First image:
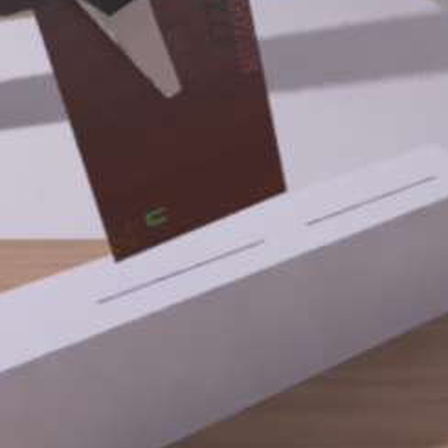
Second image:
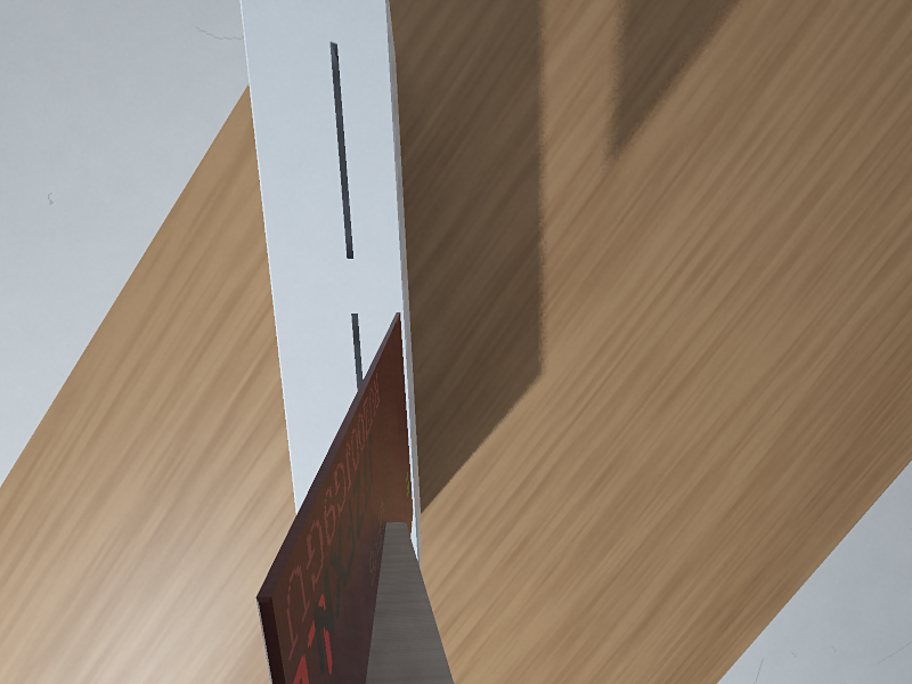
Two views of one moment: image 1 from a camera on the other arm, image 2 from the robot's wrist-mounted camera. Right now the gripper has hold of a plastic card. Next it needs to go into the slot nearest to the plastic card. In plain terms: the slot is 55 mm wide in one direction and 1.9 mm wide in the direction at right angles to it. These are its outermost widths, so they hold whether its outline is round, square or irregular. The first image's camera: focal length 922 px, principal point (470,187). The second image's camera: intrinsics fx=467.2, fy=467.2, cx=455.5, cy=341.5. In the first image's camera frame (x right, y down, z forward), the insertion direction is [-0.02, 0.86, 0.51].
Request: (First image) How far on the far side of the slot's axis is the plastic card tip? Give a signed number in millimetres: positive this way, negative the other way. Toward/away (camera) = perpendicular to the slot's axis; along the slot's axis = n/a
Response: -11.8

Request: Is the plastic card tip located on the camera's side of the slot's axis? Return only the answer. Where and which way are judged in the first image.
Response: Yes

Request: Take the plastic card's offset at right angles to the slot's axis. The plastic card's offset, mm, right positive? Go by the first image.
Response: 7.6 mm

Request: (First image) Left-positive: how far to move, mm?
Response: 7.6 mm
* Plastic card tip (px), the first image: (205,225)
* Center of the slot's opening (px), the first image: (185,270)
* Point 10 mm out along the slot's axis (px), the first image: (181,243)
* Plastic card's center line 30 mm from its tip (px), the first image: (181,134)
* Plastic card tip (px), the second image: (405,418)
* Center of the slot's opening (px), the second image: (361,405)
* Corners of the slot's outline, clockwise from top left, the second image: (351,315), (357,314), (371,489), (365,490)
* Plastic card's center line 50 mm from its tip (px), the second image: (379,558)
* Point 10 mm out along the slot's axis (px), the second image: (357,417)
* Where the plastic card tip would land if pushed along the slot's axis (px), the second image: (407,392)
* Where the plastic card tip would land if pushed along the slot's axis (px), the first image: (214,287)
